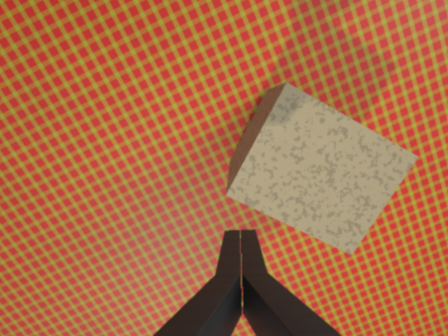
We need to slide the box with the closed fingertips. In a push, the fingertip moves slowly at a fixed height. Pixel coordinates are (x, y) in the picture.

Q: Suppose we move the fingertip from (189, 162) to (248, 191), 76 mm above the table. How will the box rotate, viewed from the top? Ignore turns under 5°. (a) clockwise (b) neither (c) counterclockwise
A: c
